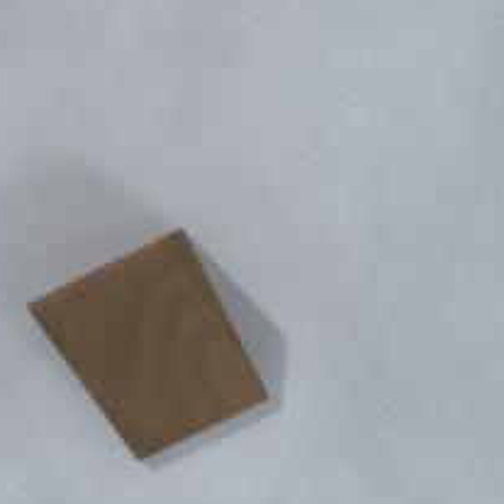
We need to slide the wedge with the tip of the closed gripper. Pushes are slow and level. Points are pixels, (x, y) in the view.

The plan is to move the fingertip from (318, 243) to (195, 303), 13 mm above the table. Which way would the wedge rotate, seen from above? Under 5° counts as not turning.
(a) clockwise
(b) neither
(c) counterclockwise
b
